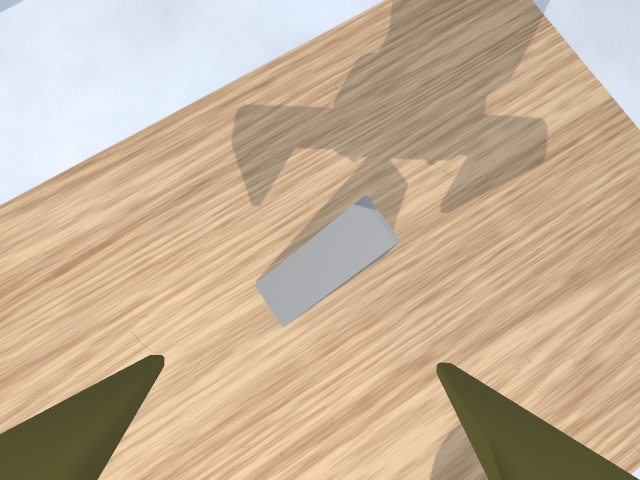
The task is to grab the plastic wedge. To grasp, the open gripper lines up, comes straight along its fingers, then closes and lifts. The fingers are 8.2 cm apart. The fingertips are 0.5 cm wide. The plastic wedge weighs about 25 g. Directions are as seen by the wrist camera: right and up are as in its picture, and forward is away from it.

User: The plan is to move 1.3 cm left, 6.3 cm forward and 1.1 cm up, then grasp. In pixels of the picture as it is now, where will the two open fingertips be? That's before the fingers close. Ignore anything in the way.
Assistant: [187, 295] and [370, 301]

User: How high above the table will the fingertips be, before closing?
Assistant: 0.9 cm

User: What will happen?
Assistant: A finger catches its edge, and pushes it aside.
